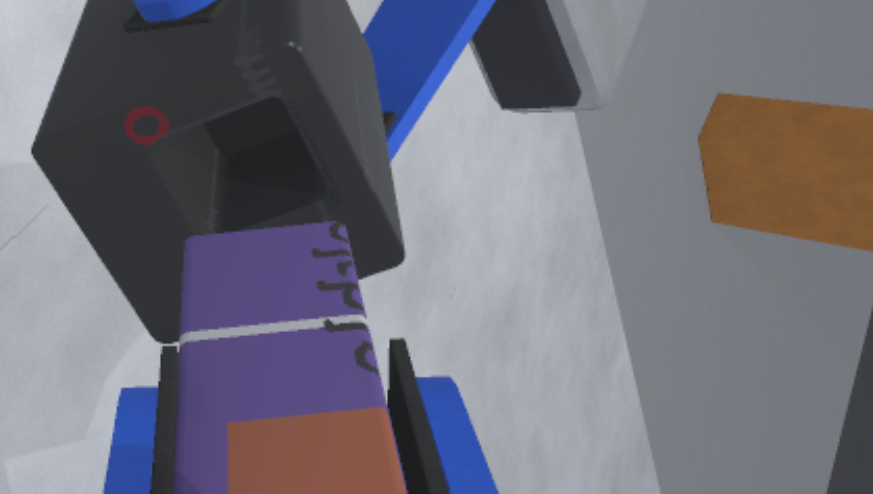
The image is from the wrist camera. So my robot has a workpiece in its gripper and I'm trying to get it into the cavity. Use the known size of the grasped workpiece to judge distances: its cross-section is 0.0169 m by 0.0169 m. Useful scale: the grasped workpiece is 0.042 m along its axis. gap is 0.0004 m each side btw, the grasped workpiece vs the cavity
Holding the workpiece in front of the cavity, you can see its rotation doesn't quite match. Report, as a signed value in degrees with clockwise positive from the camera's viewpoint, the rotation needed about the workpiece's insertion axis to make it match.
-19 degrees
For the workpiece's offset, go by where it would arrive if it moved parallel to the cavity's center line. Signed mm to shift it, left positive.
3.5 mm
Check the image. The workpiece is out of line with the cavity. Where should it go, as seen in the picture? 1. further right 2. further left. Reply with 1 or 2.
2
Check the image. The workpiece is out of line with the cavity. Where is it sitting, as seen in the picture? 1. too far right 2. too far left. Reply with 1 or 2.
1
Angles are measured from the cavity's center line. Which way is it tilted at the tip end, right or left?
left
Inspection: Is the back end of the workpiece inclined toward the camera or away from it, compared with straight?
The back end is inclined 8° toward the camera.
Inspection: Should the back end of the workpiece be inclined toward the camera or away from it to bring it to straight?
The back end should be inclined 8° away from the camera.
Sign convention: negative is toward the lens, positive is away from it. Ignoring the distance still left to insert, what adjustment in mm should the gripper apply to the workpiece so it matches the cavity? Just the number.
4.5
